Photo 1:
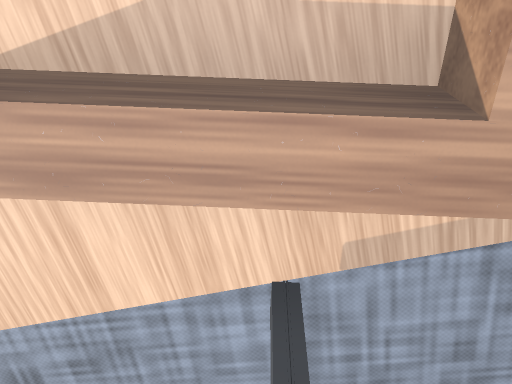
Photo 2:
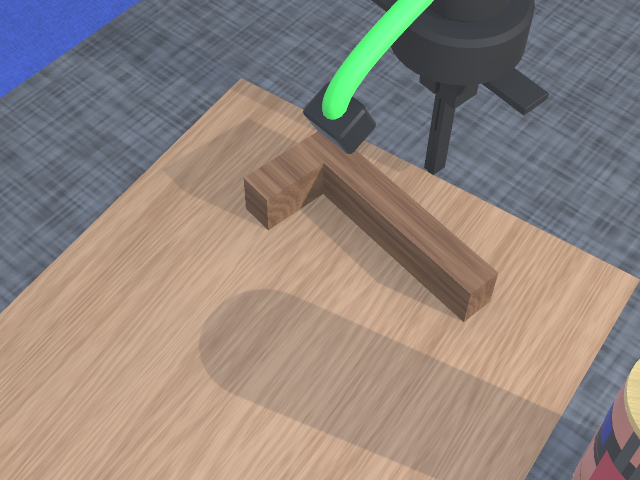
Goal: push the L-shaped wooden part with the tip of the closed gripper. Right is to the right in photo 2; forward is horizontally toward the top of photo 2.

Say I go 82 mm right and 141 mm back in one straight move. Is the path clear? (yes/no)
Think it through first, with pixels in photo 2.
Path of the gripper's tip: (434, 168) to (582, 345)
Height above the table: 13 mm to 13 mm
Nothing is in the way.
Answer: yes
